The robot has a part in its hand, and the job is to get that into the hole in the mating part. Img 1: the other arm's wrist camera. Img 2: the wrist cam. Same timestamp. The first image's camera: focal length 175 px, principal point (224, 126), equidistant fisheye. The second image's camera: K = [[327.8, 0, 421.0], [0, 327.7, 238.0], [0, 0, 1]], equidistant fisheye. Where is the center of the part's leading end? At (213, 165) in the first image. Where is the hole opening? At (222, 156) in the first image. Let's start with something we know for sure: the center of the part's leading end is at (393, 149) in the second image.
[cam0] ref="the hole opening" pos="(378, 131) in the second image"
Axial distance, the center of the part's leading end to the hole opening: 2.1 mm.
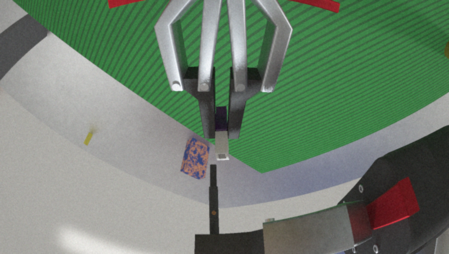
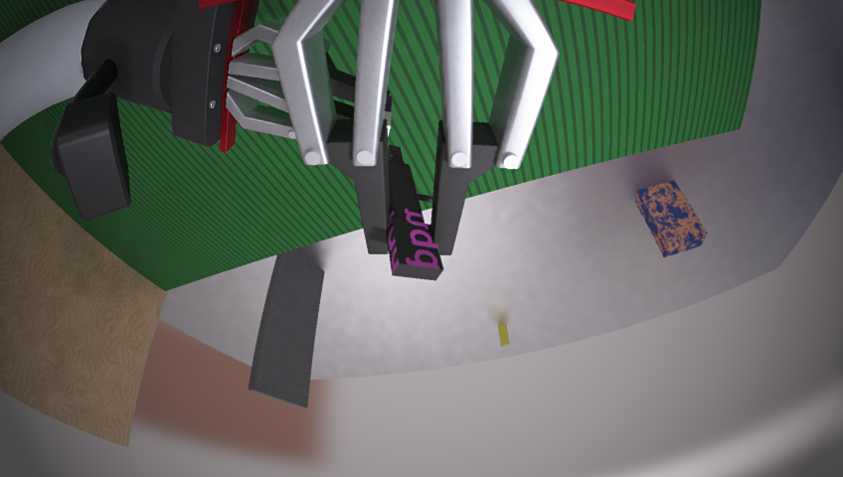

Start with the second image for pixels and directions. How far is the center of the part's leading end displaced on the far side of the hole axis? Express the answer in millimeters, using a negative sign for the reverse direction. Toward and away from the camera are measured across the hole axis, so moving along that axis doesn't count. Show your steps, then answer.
The second image: tip at (393, 149), hole at (378, 131)
The first image: tip at (213, 165), hole at (222, 156)
Let g be the gap along the axis, d the offset away from the second image's camera, and s the offset to the right in the second image
s ≈ 7.6 mm
In the second image it looks 8.4 mm out along the axis: 0.46 g + 0.89 d - 0.05 s = 8.4
In the first image it looks 6.5 mm out along the axis: 0.88 g + 0.13 d + 0.46 s = 6.5
Solving: g = 2.1 mm, d = 8.8 mm
Answer: 8.8
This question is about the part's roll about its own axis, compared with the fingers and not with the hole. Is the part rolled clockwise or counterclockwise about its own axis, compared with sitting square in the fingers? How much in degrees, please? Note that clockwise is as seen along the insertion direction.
21 degrees clockwise
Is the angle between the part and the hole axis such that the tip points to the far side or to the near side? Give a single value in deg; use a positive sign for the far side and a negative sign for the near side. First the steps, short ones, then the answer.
Tip at (393, 149)
50 mm back along its center line: (406, 215)
If it were straight, that would be at (392, 214)
The difference has a component of 1.2 px to the far side
At about 1.93 px/mm, that's 1.2 / 1.93 = 0.6 mm
Its tail end leans asin(0.6 / 50) = 1° that way, so its tip points to the near side
Answer: -1
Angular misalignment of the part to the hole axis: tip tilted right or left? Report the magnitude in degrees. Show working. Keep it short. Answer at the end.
Tip at (393, 149)
50 mm back along its center line: (406, 215)
If it were straight, that would be at (392, 214)
The difference has a component of 13.9 px right
At about 2.58 px/mm, that's 13.9 / 2.58 = 5.4 mm
Its tail end leans asin(5.4 / 50) = 6° that way, so its tip points left
Answer: 6 degrees left
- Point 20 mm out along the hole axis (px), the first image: (222, 185)
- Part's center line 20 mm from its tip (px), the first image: (213, 193)
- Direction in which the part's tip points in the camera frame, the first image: [-0.04, -0.85, 0.53]
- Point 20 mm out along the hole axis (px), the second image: (376, 151)
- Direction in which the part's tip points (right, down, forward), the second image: [-0.17, -0.72, 0.67]
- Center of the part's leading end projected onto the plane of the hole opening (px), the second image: (393, 147)
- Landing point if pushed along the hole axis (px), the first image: (213, 163)
